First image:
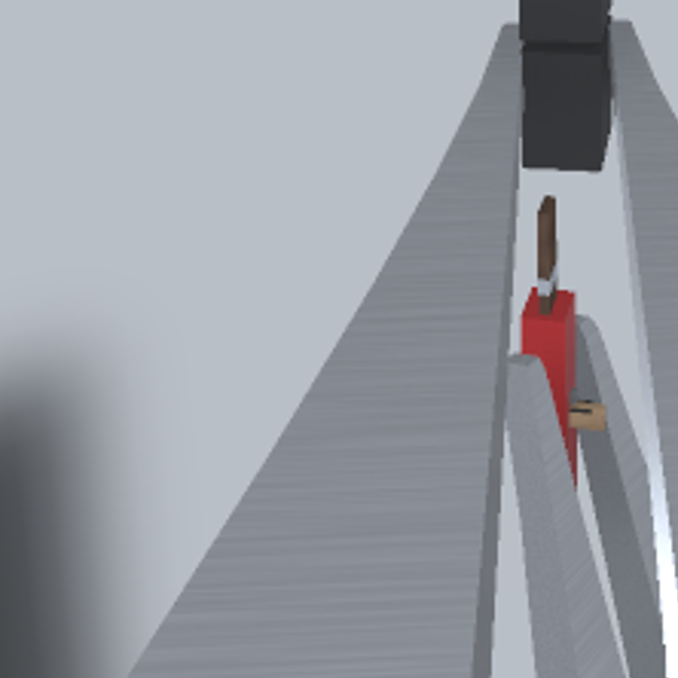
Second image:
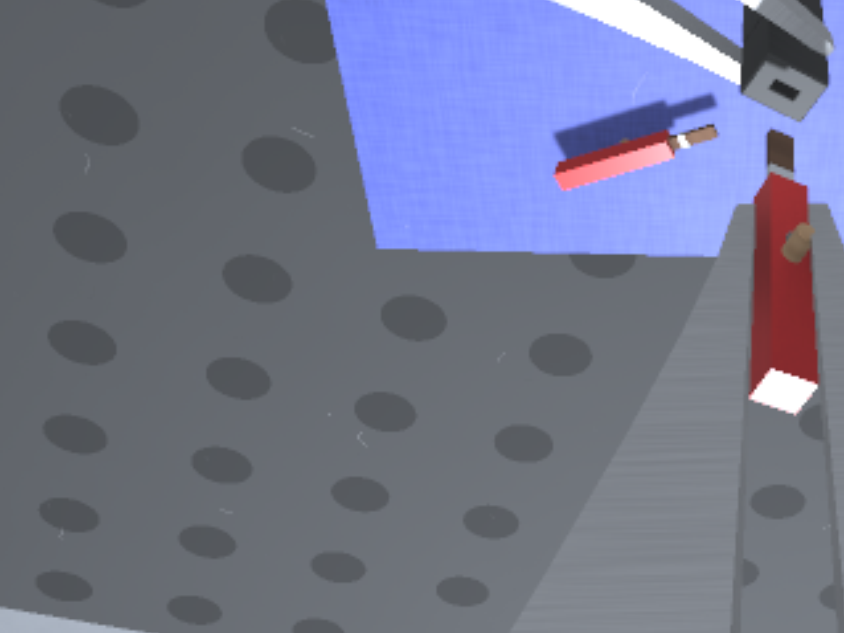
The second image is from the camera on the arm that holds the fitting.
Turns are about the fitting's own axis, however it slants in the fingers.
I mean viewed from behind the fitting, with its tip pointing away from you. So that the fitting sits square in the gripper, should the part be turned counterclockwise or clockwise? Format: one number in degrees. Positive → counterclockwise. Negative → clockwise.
28.6

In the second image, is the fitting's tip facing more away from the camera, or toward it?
away

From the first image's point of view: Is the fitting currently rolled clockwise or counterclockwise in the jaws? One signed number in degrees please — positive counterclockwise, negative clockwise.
28.6

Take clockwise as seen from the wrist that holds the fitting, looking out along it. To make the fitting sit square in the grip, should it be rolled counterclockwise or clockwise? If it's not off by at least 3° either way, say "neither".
counterclockwise

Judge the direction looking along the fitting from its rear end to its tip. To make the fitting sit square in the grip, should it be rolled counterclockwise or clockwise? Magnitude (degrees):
28.6° counterclockwise
